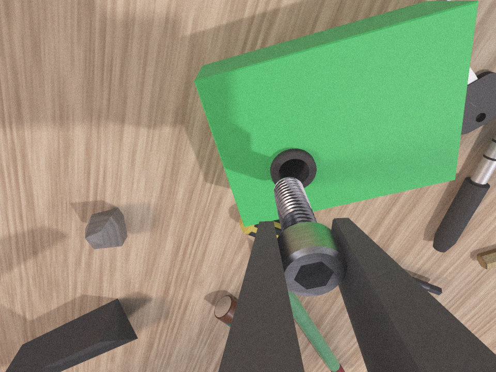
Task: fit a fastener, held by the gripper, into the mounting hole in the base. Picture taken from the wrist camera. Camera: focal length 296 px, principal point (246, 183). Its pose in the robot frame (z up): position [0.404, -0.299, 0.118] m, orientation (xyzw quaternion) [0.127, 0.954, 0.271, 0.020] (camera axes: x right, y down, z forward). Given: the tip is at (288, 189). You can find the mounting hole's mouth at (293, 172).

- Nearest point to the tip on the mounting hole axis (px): (297, 183)
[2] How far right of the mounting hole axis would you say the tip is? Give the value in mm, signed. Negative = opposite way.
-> -3.5
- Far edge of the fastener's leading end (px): (291, 200)
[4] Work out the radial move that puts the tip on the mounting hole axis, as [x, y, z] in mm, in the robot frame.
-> [-3.4, -1.4, 0.0]
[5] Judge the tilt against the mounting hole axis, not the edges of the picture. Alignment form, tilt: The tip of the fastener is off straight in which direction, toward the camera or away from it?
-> The tip is off straight by 2° away from the camera.
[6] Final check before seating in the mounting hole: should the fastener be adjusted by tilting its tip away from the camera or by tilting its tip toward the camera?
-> It should be adjusted by tilting its tip 2° toward the camera.
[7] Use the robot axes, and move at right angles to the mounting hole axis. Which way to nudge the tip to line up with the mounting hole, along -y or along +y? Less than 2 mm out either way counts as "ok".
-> ok
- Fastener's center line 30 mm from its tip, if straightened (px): (306, 254)
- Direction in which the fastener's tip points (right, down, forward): [-0.03, -0.50, 0.87]
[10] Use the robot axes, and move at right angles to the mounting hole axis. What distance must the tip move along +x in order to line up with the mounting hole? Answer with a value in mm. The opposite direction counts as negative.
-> -3.4
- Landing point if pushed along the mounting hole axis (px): (284, 178)
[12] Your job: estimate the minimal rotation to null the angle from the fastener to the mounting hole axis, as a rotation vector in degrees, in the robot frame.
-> [-2, 0, 0]
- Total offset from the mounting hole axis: 3.7 mm
